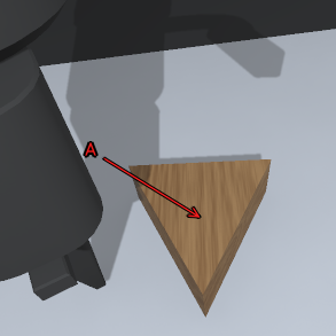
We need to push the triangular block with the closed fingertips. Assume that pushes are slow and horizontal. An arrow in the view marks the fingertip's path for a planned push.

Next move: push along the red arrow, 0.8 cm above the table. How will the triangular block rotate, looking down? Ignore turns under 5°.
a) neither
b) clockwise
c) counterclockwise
c
